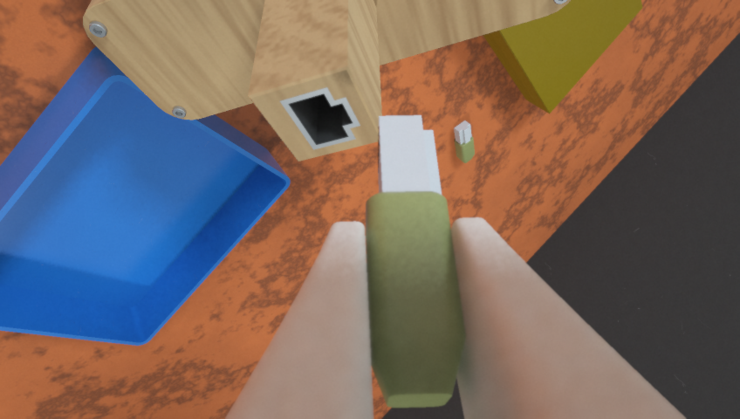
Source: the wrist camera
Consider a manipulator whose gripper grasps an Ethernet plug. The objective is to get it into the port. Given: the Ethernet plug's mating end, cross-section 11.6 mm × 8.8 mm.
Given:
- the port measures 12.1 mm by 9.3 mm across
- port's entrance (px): [319, 120]
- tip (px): [398, 139]
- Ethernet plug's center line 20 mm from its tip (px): [406, 246]
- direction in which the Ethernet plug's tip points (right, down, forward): [-0.02, -0.84, 0.54]
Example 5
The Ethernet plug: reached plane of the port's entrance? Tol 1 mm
no
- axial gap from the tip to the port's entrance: 11.2 mm
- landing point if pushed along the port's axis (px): [394, 92]
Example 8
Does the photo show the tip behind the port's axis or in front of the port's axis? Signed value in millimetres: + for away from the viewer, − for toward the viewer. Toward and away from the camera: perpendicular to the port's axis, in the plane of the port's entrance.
-7.0
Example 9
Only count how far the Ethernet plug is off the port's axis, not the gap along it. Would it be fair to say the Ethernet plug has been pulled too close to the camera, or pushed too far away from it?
pulled
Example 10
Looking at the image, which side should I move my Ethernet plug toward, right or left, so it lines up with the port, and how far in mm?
Left, 13.9 mm
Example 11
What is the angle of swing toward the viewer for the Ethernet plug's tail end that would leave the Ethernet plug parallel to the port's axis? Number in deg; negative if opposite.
0
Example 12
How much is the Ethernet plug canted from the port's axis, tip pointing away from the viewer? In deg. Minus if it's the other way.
0
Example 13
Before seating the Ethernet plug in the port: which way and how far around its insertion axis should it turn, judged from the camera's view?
counterclockwise 19°
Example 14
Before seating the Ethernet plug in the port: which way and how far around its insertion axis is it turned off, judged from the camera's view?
clockwise 19°
